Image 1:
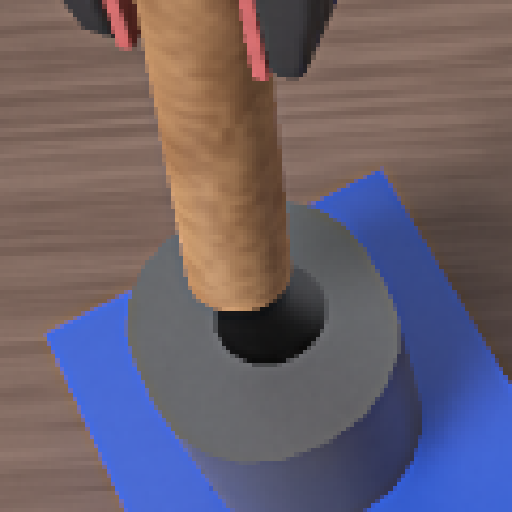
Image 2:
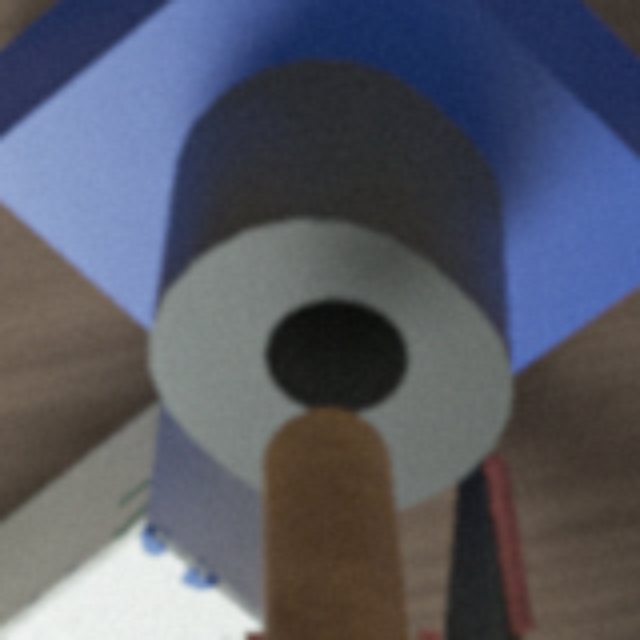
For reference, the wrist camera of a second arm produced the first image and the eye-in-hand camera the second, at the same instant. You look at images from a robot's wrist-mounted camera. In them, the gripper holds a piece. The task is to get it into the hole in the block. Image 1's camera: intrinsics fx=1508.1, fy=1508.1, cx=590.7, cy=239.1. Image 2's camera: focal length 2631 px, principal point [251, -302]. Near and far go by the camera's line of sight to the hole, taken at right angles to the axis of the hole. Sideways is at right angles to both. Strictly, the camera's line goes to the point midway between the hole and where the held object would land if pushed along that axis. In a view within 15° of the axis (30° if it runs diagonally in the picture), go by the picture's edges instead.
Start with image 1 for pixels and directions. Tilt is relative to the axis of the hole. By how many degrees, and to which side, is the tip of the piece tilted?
10° to the left

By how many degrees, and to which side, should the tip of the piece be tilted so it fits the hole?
10° to the right

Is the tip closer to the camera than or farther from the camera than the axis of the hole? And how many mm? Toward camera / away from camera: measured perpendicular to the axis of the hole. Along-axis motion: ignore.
Closer, 0.5 mm

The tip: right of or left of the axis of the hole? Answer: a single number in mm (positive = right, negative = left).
-1.0

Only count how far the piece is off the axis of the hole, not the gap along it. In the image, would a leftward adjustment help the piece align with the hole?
No

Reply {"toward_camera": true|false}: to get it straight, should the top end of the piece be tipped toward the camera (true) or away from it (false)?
{"toward_camera": true}

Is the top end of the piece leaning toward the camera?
No
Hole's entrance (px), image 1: [271, 313]
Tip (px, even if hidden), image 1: [240, 275]
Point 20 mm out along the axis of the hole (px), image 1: [220, 202]
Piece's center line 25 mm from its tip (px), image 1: [209, 58]
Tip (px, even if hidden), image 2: [326, 462]
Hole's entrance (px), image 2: [336, 357]
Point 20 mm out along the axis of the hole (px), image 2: [328, 567]
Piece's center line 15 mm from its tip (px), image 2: [333, 589]
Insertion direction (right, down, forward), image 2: [0.06, -0.41, 0.91]
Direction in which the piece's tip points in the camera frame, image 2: [0.00, -0.22, 0.98]
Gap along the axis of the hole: 9.4 mm
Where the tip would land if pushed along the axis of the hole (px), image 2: [330, 369]
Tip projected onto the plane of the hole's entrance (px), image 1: [262, 322]
